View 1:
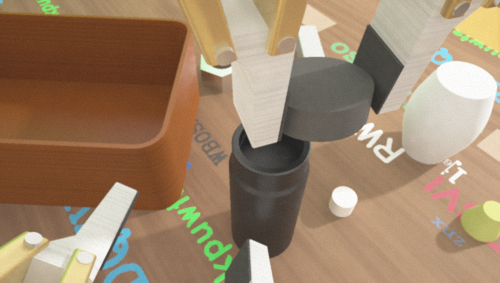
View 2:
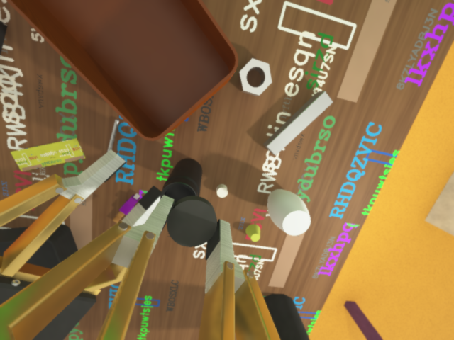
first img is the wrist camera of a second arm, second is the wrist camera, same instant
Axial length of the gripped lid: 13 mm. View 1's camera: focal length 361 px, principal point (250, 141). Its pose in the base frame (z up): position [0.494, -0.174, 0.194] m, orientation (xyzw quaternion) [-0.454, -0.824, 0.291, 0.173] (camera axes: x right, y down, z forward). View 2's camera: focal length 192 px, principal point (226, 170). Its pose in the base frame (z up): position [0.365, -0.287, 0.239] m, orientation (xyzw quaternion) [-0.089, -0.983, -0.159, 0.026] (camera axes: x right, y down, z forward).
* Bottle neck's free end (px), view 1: (271, 141)
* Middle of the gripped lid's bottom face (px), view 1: (315, 110)
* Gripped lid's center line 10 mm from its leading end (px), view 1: (317, 87)
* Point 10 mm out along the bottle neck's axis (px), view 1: (273, 125)
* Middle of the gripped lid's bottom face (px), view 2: (192, 217)
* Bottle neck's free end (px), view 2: (178, 199)
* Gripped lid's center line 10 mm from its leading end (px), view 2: (192, 222)
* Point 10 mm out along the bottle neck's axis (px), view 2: (176, 204)
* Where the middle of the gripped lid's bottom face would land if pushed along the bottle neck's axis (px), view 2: (194, 208)
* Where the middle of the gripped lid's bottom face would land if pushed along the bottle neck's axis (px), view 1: (309, 136)

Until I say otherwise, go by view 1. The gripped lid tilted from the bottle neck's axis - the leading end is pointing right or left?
Right

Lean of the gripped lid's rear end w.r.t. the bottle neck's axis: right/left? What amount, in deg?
Left, 6°

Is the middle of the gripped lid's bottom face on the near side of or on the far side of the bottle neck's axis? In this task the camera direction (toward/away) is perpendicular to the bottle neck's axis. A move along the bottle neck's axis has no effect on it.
Far side

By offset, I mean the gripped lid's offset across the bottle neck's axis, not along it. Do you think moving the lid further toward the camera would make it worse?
No

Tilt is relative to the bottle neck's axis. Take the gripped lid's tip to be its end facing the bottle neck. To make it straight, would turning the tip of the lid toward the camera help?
No

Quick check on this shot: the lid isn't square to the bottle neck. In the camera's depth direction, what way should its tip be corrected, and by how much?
Away from the camera, 10°

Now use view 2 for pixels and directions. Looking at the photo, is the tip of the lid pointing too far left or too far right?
It's pointing too far left.

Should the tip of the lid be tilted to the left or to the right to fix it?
The tip should be tilted to the right.
